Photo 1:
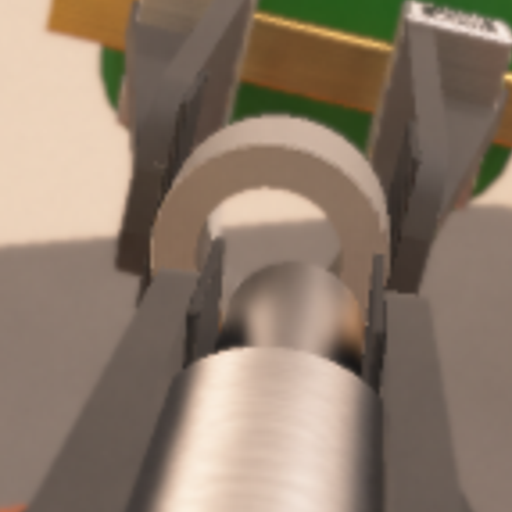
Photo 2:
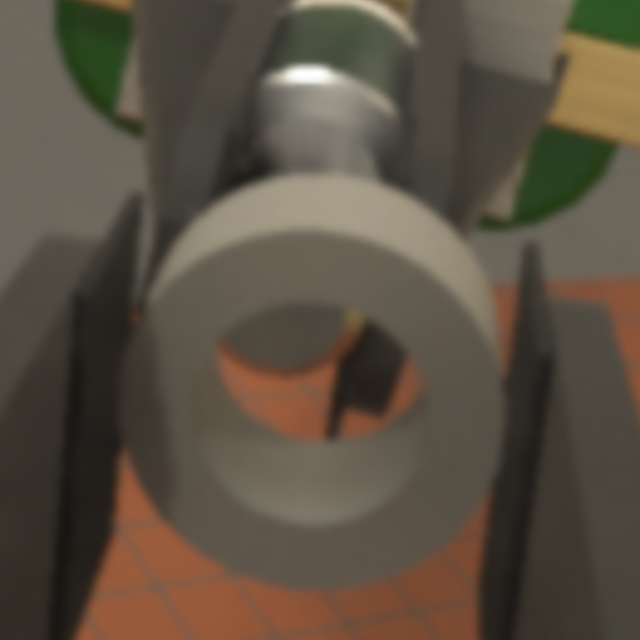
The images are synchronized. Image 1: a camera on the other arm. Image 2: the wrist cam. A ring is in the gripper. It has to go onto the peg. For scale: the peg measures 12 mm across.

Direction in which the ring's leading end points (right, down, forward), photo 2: [0.11, -0.22, 0.97]

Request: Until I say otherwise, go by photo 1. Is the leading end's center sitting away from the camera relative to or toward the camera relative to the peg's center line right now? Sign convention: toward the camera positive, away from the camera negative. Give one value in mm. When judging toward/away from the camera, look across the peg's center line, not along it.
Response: 1.8
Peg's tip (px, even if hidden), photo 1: (294, 322)
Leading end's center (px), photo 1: (268, 259)
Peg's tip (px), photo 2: (279, 304)
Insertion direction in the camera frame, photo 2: [0.11, -0.22, 0.97]
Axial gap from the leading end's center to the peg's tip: 9.7 mm

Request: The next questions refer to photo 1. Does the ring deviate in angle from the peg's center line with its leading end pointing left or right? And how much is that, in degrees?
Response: 0.0 degrees

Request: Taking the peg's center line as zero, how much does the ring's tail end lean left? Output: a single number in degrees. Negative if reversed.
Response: 0.0
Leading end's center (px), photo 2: (322, 341)
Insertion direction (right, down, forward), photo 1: [-0.11, 0.24, -0.97]
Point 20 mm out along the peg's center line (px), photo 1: (305, 250)
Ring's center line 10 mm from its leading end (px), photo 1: (275, 227)
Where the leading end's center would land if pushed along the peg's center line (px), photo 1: (259, 295)

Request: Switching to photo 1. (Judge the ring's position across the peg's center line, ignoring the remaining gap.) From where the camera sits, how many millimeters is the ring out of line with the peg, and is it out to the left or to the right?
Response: 3.4 mm, to the left
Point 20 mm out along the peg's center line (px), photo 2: (249, 425)
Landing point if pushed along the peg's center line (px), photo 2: (331, 288)
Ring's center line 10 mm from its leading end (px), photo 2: (311, 405)
